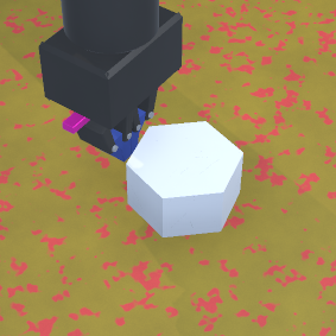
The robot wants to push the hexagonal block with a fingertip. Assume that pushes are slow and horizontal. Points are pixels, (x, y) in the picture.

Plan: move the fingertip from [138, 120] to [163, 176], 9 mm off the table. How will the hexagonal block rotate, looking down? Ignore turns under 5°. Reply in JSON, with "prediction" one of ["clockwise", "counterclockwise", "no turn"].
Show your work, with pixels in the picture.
In the picture, it goes mostly down.
The center of mass is at [184, 178]. Projected to the push's height, it's at [184, 189].
The push's line passes left of the center of mass.
Pushing down, left of the center of mass, turns it counterclockwise.
Answer: {"prediction": "counterclockwise"}
